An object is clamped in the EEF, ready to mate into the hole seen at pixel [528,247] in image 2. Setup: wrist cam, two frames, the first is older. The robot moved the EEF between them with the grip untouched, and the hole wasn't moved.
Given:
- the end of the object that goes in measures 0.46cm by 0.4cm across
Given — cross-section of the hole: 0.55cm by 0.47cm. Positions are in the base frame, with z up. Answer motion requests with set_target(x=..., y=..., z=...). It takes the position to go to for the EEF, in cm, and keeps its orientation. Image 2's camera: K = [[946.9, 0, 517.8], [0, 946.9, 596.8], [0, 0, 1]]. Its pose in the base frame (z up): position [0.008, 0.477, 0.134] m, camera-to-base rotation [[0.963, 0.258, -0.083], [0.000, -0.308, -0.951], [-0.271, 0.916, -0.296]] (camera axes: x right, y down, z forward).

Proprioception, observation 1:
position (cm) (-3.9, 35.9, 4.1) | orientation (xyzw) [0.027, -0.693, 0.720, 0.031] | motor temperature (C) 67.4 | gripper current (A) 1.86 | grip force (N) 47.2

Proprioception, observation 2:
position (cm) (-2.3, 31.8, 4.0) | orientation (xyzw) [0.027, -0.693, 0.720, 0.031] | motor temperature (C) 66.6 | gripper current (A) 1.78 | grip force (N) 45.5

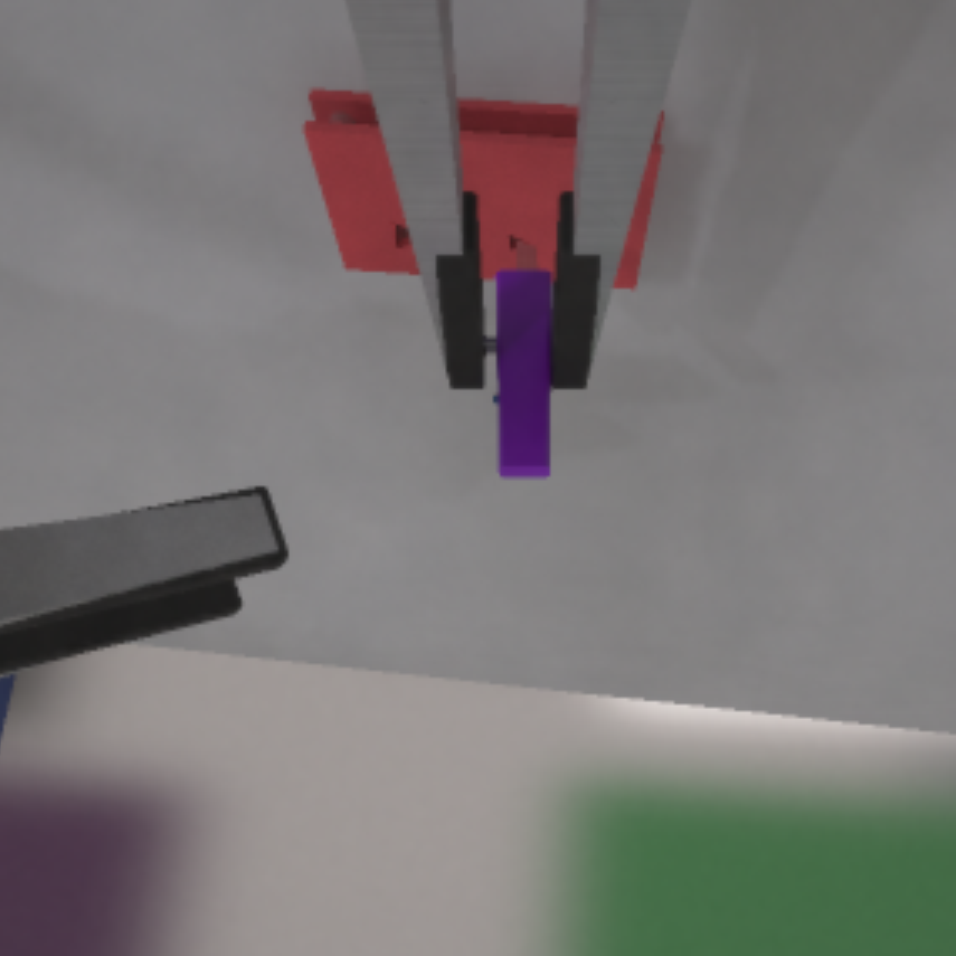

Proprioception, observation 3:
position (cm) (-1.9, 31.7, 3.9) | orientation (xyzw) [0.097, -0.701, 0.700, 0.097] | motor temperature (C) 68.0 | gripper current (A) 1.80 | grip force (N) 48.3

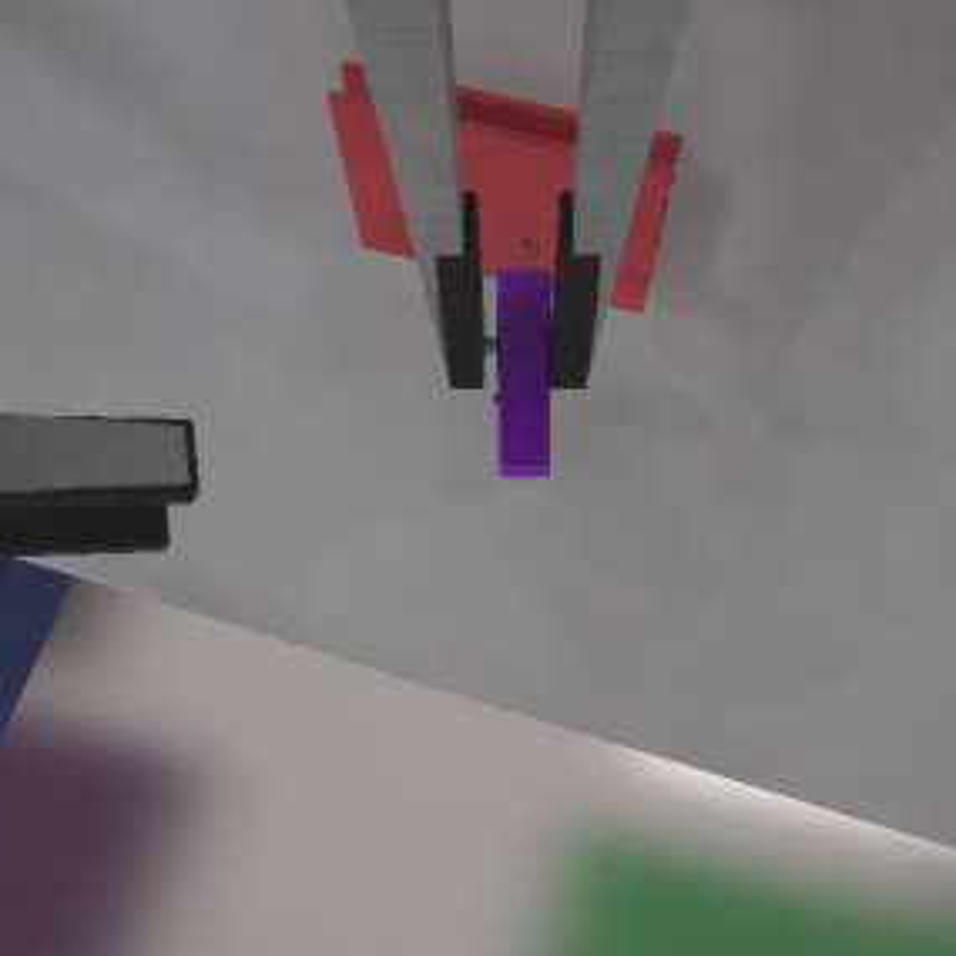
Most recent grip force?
48.3 N
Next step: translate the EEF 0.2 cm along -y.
set_target(x=-1.9, y=31.5, z=3.9)
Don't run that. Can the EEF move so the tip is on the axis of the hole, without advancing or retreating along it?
set_target(x=-2.2, y=30.1, z=3.9)
